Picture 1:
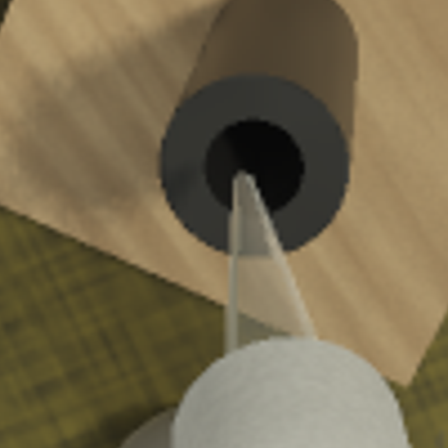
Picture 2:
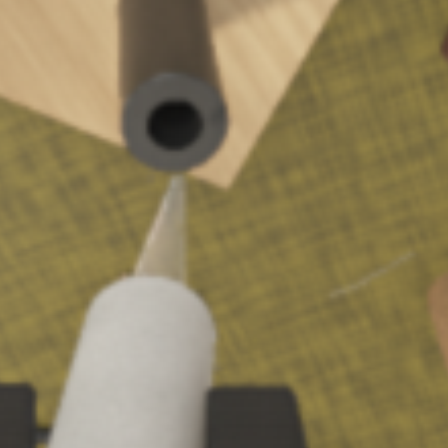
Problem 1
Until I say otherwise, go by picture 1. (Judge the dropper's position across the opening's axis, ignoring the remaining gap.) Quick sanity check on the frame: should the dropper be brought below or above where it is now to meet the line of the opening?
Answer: Below

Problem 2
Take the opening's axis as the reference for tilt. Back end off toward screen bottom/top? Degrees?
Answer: Toward screen bottom, 6.2°

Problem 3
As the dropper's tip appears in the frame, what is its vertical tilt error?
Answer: Tip tilted up

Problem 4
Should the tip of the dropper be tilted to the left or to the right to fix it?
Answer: The tip should be tilted to the right.

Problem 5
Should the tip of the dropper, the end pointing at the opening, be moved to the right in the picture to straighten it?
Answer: Yes
